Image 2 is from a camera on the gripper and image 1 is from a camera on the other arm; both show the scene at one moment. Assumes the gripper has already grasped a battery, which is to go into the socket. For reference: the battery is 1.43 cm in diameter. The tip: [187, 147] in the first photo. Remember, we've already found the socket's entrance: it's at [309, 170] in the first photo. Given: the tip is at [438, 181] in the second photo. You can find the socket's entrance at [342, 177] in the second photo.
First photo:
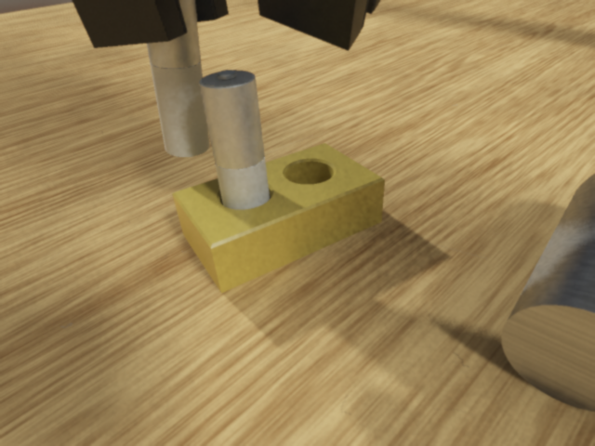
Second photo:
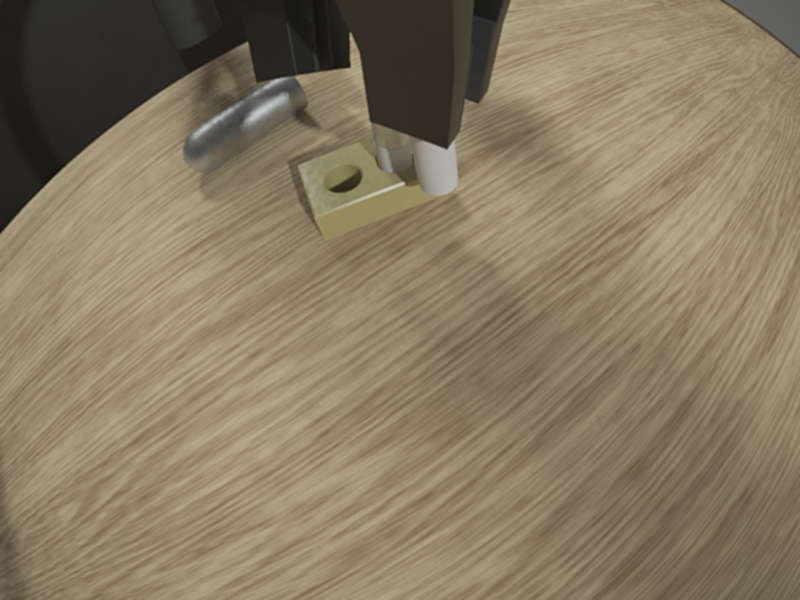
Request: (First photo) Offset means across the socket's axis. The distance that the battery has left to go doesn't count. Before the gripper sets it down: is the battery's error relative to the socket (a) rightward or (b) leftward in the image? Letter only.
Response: b
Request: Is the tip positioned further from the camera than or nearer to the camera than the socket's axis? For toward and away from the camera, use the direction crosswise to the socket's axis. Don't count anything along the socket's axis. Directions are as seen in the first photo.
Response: Further
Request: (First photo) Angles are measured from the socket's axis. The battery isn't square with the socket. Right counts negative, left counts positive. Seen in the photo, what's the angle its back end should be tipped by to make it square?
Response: 5°
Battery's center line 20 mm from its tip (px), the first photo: [179, 87]
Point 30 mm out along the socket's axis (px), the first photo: [305, 76]
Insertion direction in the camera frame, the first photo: [0.06, 0.80, 0.60]
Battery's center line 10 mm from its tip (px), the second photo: [435, 162]
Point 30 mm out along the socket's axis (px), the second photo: [325, 121]
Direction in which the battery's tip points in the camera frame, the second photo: [0.16, 0.45, 0.88]
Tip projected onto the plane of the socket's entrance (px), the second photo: [438, 194]
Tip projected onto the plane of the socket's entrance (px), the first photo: [192, 167]
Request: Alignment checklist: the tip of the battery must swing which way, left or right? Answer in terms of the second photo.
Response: left
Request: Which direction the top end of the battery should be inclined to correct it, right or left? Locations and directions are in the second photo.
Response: It should be inclined to the right.
